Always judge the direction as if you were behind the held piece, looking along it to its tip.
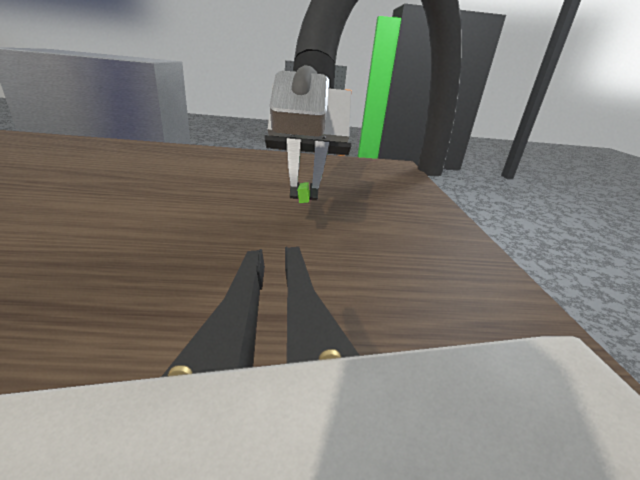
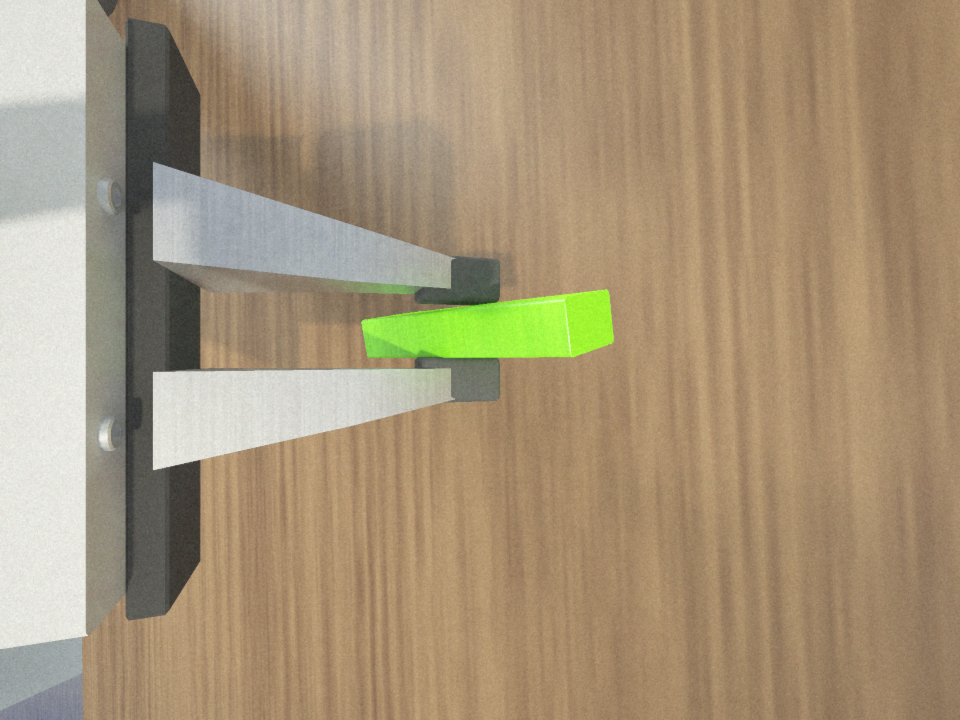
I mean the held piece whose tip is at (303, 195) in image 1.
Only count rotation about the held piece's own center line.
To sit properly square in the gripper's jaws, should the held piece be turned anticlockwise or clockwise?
anticlockwise

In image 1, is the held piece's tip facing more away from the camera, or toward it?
toward

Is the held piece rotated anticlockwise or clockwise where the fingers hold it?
clockwise
